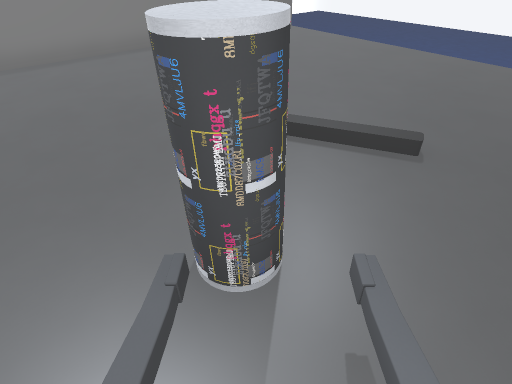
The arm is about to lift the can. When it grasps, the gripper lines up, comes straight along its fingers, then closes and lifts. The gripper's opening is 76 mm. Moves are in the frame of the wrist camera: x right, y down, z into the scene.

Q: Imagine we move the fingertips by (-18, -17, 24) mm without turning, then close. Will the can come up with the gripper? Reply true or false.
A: true

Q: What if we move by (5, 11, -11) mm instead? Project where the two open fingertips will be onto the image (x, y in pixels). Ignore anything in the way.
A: (193, 294) and (370, 295)

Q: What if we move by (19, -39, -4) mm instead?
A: (227, 178) and (395, 177)
